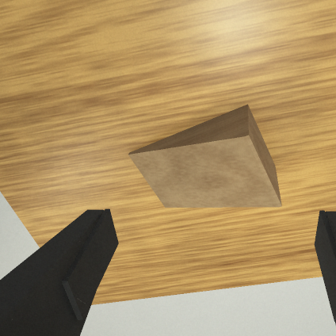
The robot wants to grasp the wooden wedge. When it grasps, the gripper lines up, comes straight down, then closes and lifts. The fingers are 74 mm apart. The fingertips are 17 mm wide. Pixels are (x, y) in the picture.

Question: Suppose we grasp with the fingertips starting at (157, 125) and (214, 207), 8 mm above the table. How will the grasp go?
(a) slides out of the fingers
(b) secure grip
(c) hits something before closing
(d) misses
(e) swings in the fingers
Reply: b
